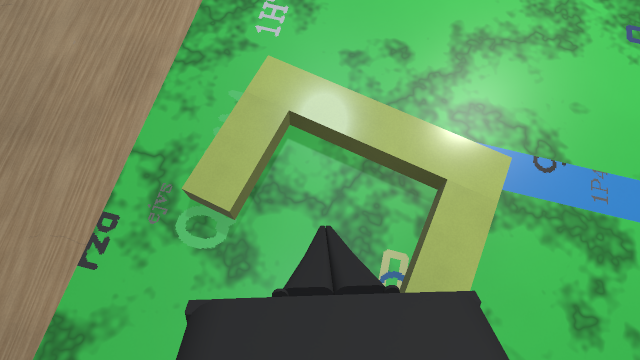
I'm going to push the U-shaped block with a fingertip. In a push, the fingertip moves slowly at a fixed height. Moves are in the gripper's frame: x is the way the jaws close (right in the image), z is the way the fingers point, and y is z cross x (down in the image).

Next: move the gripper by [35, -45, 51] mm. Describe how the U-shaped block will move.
It slides along with almost no turn.

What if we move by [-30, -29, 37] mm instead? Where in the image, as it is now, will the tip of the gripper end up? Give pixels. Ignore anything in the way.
[259, 139]

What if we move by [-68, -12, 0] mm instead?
[162, 214]
